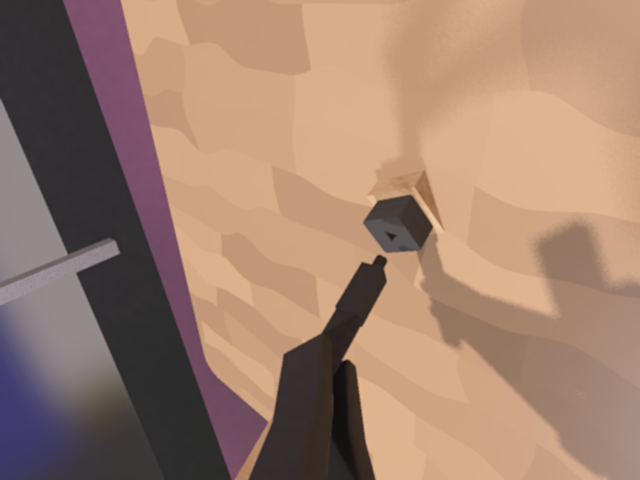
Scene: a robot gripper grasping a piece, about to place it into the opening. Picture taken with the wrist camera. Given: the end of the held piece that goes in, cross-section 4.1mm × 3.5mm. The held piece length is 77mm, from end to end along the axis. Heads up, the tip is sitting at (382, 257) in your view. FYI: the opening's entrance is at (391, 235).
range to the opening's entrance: 16.3 cm
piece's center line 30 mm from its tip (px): (340, 330)
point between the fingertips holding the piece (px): (320, 361)
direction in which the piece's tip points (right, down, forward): [0.48, -0.69, 0.54]
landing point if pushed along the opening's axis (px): (398, 232)

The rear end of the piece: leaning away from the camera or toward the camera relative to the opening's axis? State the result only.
toward

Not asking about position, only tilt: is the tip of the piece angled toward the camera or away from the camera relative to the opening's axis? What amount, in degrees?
away, 4°

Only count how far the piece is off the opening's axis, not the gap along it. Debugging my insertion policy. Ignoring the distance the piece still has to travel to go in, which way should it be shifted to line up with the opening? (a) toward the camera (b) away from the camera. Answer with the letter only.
b

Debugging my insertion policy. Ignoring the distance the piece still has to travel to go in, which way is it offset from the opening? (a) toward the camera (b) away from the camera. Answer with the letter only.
a

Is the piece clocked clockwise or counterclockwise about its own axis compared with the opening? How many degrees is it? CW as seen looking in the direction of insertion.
Hard to tell from this view: somewhere between 34° clockwise and 2° counterclockwise. A closer look or another angle would help.

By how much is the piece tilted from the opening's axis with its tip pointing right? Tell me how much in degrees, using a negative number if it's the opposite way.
-2

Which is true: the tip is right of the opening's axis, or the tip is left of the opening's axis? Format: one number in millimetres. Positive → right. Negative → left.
+1

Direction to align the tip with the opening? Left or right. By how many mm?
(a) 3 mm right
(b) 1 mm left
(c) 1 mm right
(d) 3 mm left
b
